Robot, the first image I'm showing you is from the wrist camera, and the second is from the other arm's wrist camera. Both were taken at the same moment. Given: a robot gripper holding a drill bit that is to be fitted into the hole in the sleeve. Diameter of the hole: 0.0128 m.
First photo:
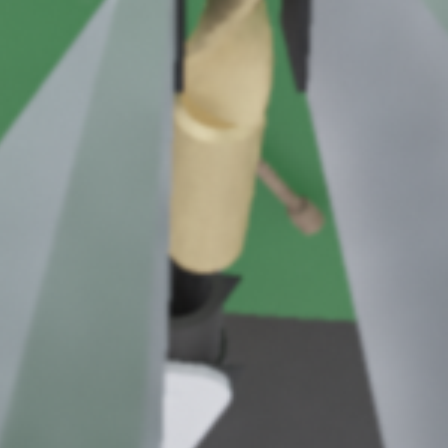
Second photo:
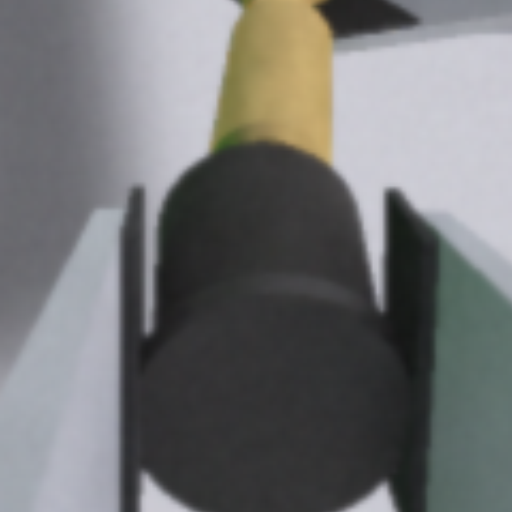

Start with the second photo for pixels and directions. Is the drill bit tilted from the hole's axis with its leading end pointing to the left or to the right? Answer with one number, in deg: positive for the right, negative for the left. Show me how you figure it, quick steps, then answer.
Leading end at (267, 185)
50 mm back along its center line: (283, 17)
If it were straight, that would be at (249, 7)
The difference has a component of 32.7 px to the right
At about 7.79 px/mm, that's 32.7 / 7.79 = 4.2 mm
Its rear end leans asin(4.2 / 50) = 5° that way, so its leading end points to the left
Final answer: -5
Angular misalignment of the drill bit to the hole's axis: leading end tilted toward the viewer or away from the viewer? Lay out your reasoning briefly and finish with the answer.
Leading end at (267, 185)
50 mm back along its center line: (283, 17)
If it were straight, that would be at (249, 7)
The difference has a component of 12.8 px away from the viewer
At about 7.28 px/mm, that's 12.8 / 7.28 = 1.8 mm
Its rear end leans asin(1.8 / 50) = 2° that way, so its leading end points toward the viewer
Final answer: Toward
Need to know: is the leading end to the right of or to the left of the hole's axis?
Right
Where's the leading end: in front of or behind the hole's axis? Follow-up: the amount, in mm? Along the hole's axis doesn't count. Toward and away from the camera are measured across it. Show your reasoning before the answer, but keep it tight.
The second photo: leading end at (267, 185), hole at (259, 234)
The first photo: leading end at (203, 240), hole at (175, 286)
Let g be the gap along the axis, d the offset away from the second photo's camera, and s the offset to the right in the second photo
s ≈ 1.1 mm
In the second photo it looks 4.7 mm out along the axis: 0.49 g - 0.87 d + 0.01 s = 4.7
In the first photo it looks 4.5 mm across the axis (right is positive): 0.99 d - 0.1 s = 4.5
Solving: g = 17.8 mm, d = 4.7 mm
Final answer: Behind, 4.7 mm
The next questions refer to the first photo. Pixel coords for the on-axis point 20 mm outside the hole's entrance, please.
(175, 225)
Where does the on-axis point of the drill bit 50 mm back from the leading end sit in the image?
(224, 53)
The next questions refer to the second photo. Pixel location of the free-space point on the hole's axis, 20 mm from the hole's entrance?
(251, 134)
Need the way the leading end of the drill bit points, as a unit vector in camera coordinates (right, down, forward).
[-0.10, 0.42, -0.90]
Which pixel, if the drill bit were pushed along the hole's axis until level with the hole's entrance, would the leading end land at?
(276, 279)
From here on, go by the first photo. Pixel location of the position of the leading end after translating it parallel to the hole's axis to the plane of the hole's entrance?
(200, 294)
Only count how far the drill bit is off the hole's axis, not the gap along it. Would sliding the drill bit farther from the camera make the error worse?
No
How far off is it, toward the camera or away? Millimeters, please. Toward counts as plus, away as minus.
+1.5 mm
